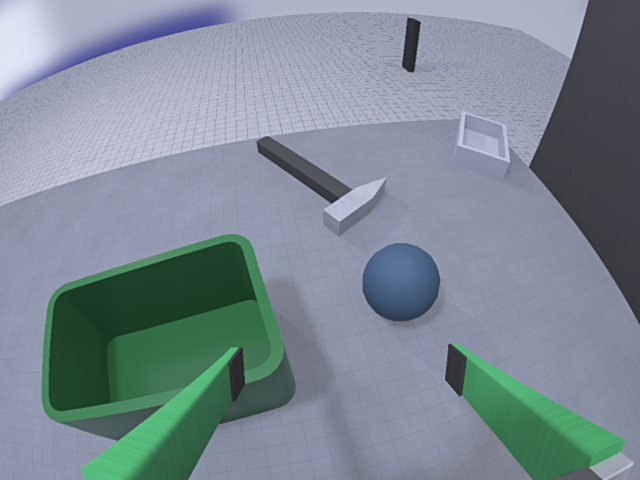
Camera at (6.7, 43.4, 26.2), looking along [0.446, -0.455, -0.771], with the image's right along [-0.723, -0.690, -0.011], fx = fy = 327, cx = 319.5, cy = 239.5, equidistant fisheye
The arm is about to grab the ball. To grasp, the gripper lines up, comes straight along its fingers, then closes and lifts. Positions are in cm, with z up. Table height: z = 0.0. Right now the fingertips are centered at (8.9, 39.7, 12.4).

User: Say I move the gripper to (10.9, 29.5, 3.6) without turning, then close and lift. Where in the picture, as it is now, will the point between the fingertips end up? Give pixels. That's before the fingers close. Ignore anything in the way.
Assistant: (404, 293)

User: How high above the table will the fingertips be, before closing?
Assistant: 3.6 cm

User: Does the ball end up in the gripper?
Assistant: Yes

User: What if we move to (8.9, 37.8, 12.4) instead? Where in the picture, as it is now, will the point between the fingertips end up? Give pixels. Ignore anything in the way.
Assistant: (375, 337)

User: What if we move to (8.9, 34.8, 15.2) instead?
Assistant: (425, 263)

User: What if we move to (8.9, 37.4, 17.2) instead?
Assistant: (401, 274)

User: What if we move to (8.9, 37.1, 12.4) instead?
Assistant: (384, 327)

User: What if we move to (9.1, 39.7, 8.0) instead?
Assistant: (339, 388)

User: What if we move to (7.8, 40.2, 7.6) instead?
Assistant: (350, 411)
